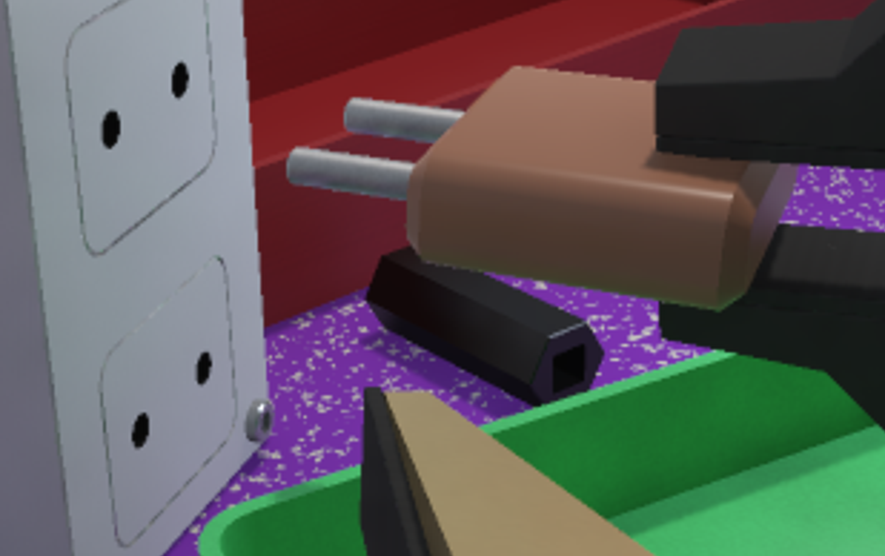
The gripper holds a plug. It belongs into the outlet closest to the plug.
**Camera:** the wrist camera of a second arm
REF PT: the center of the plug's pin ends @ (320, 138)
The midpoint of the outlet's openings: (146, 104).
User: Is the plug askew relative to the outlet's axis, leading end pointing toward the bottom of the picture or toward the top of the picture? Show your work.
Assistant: Leading end at (320, 138)
50 mm back along its center line: (745, 197)
If it were straight, that would be at (744, 181)
The difference has a component of 15.9 px toward the bottom of the picture
At about 9.16 px/mm, that's 15.9 / 9.16 = 1.7 mm
Its rear end leans asin(1.7 / 50) = 2° that way, so its leading end points toward the top of the picture
=> Up
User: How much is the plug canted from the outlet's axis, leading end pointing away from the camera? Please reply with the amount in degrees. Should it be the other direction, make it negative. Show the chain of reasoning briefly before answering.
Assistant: Leading end at (320, 138)
50 mm back along its center line: (745, 197)
If it were straight, that would be at (744, 181)
The difference has a component of 4.7 px further from the camera
At about 1.72 px/mm, that's 4.7 / 1.72 = 2.7 mm
Its rear end leans asin(2.7 / 50) = 3° that way, so its leading end points nearer to the camera
=> -3
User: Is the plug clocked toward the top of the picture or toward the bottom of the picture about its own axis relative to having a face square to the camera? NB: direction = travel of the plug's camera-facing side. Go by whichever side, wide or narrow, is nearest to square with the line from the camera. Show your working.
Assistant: Across its leading end, its midline runs from (320, 154) to (321, 122)
Square to the camera, that would run from (318, 155) to (323, 121)
So it's rolled about 22° toward the bottom of the picture
=> Down
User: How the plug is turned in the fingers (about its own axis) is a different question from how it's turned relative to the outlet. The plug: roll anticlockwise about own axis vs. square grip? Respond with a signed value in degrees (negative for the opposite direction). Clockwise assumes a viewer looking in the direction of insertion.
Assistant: -10
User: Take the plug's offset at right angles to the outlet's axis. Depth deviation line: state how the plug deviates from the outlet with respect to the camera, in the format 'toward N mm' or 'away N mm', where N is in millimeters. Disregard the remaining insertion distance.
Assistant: toward 2.2 mm
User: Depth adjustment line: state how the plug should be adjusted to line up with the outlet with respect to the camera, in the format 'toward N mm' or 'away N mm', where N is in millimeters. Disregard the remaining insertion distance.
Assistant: away 2.2 mm
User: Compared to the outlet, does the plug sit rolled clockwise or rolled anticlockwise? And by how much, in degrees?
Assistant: Clockwise, 2°
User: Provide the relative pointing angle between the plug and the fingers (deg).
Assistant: 4°
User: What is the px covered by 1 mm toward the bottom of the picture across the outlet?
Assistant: 7.8
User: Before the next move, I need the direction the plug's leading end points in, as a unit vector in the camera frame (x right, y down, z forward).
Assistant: [-0.89, -0.16, 0.42]
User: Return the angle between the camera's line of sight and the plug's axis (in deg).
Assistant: 71°
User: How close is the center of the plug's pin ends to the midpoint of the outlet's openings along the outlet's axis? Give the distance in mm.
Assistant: 25.5 mm
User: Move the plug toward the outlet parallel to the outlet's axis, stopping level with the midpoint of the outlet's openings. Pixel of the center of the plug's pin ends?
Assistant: (136, 120)
